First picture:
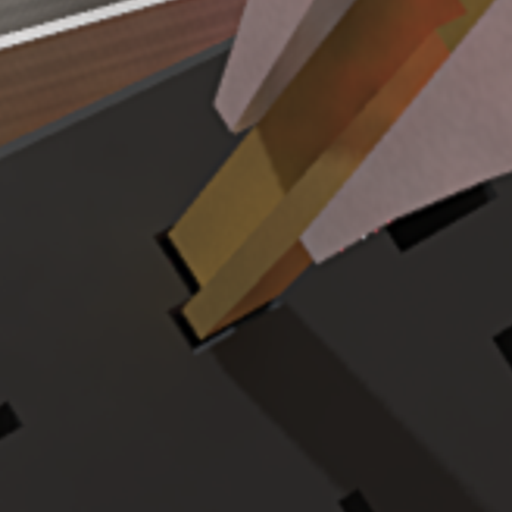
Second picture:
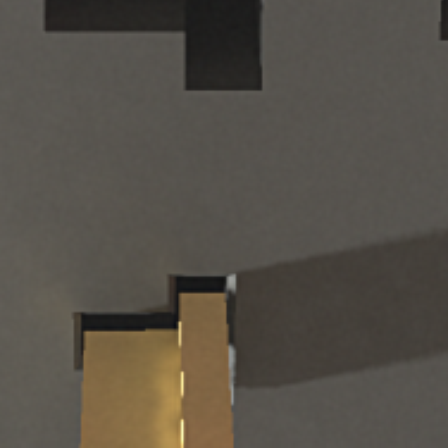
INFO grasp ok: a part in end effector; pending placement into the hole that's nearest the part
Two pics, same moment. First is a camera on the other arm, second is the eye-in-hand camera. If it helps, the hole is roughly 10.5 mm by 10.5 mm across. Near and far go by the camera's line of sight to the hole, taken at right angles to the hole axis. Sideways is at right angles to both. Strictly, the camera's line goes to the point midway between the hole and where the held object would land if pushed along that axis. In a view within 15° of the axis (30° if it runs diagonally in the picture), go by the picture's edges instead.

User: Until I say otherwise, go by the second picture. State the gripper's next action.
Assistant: It's lined up and straight, so slide it straight in.
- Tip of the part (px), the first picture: (211, 272)
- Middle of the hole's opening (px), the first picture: (206, 276)
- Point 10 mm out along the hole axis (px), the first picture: (249, 227)
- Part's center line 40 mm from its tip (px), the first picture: (431, 25)
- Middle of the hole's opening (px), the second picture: (154, 341)
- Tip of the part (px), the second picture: (154, 351)
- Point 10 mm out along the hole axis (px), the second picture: (154, 430)
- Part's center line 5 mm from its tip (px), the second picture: (155, 394)
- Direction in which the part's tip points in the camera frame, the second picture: [-0.01, -0.42, 0.91]
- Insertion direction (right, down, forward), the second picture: [0.00, -0.42, 0.91]
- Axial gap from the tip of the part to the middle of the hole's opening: 1 mm
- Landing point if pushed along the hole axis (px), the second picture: (154, 341)
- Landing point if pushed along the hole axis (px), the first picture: (207, 277)
